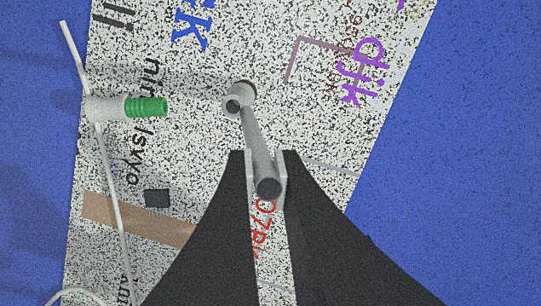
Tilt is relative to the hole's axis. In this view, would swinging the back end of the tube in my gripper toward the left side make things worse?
No
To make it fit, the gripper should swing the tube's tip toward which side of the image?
Right
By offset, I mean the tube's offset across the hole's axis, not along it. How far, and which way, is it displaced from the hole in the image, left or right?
8.9 mm right
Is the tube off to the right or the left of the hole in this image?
The right
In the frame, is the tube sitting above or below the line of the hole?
Below
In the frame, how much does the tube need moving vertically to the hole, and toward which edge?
2.6 mm, toward the top edge
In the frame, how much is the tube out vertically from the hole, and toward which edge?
2.6 mm, toward the bottom edge
